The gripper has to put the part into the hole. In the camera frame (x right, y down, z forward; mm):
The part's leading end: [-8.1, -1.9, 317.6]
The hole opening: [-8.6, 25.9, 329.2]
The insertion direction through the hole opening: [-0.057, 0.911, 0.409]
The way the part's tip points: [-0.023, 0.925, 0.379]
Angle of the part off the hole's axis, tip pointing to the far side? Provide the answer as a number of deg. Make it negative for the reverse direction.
-1.9

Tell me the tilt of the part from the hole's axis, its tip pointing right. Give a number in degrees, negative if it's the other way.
2.0

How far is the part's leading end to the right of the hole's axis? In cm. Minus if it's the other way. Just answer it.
-0.1

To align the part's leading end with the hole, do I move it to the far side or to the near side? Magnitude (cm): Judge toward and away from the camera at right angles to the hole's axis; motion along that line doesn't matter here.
Near side, 0.1 cm
